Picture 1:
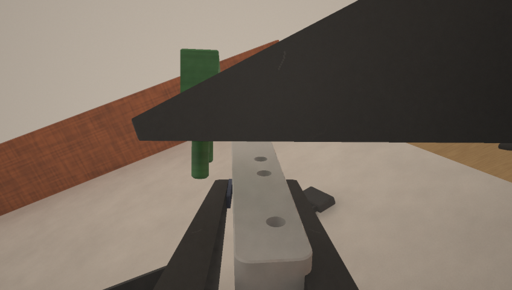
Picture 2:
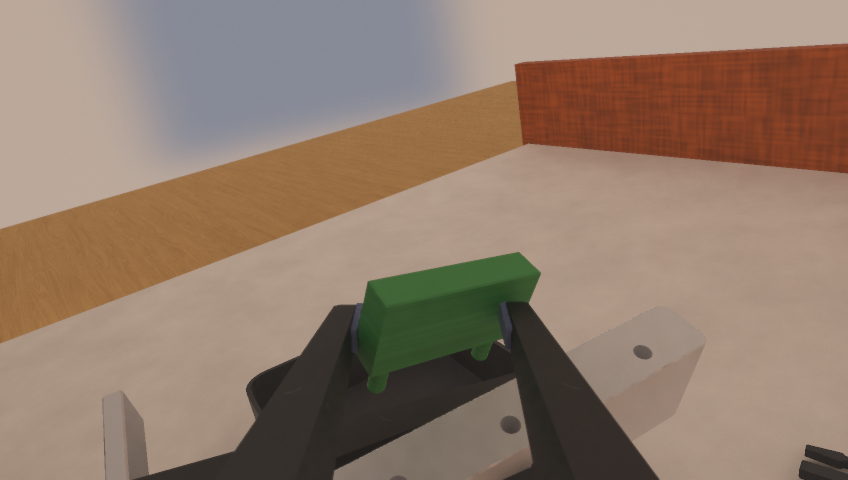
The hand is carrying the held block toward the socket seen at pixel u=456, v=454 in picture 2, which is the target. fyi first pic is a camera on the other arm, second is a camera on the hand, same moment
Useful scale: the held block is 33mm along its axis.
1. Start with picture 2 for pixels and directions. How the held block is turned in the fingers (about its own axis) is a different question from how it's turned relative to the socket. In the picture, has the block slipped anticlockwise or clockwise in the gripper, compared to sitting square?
anticlockwise
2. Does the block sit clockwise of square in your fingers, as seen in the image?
No
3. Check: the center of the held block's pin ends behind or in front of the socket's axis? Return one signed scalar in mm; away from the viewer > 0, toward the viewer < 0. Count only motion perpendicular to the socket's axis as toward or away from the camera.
19.8
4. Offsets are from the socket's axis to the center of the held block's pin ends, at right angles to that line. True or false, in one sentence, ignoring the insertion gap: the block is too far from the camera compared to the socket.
True, it is too far from the camera.
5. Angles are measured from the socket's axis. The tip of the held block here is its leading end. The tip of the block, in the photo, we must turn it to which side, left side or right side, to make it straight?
right
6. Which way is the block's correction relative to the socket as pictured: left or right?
Right
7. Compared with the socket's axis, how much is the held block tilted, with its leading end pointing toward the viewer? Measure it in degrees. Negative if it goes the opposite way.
5
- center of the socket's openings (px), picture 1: (269, 194)
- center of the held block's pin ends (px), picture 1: (203, 168)
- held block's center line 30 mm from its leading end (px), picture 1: (204, 73)
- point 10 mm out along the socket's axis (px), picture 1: (269, 164)
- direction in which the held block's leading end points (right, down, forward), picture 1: [-0.02, 1.00, 0.08]
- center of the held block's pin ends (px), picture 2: (429, 371)
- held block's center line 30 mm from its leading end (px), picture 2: (457, 285)
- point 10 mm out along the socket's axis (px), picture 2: (457, 431)
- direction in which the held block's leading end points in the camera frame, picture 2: [-0.21, 0.81, 0.54]
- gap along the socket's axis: 7.6 mm
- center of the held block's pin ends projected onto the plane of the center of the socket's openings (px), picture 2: (430, 388)
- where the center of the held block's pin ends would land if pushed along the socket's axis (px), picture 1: (205, 190)
